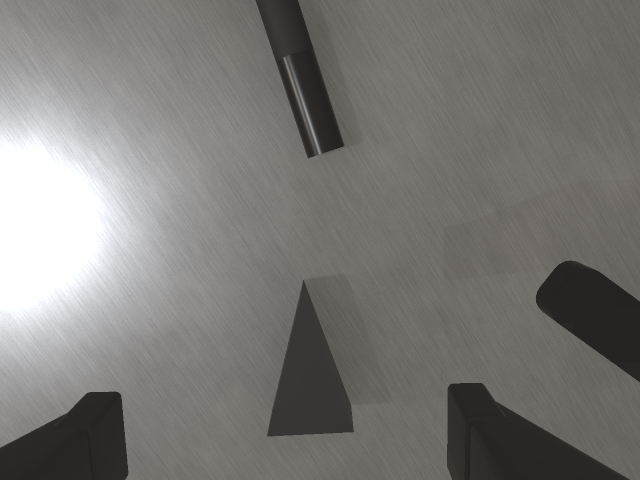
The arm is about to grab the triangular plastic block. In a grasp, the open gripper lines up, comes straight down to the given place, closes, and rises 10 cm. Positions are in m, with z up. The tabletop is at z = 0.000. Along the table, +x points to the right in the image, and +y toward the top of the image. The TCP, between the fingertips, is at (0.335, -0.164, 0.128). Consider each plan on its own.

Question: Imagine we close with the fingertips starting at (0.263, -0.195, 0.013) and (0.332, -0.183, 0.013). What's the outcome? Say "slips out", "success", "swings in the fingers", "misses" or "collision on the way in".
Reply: collision on the way in

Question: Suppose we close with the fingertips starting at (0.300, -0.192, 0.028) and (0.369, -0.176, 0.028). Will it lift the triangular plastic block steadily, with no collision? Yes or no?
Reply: No

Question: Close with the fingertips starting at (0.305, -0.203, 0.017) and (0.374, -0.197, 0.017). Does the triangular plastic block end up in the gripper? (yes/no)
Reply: yes

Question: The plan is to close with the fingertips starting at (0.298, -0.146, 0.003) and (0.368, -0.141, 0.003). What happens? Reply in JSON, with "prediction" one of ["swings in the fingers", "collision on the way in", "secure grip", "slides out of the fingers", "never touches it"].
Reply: {"prediction": "never touches it"}

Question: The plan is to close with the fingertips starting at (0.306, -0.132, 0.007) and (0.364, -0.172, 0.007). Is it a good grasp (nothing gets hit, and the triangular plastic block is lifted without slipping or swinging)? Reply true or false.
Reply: false

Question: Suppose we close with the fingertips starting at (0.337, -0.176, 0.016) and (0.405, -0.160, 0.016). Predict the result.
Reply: A finger hits the pan on the way in.

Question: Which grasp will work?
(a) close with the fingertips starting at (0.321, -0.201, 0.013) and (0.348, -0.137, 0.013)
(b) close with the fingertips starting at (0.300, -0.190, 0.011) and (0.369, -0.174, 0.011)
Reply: (b)
